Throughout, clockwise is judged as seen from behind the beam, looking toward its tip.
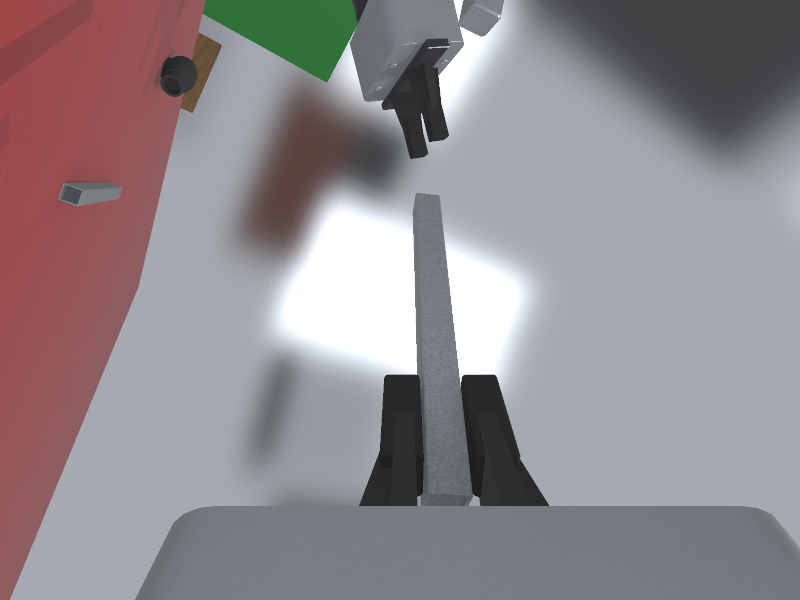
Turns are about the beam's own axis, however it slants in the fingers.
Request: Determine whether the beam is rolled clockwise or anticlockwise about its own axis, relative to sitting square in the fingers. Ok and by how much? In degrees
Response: 7° clockwise
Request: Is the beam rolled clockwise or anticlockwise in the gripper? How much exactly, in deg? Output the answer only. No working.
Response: 7° clockwise
